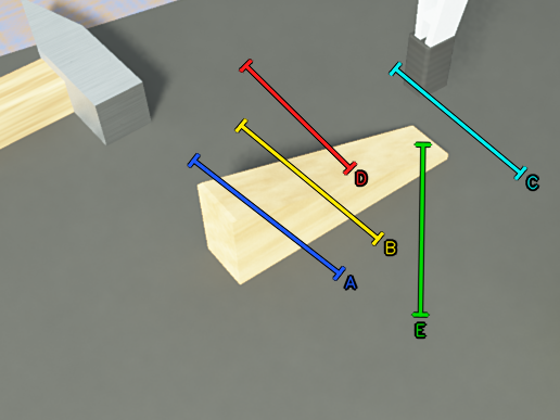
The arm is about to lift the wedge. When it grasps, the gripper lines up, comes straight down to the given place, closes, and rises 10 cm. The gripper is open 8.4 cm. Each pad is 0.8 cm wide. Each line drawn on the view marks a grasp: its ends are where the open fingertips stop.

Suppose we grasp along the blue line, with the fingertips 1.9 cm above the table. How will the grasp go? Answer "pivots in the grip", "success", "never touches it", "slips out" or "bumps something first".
success
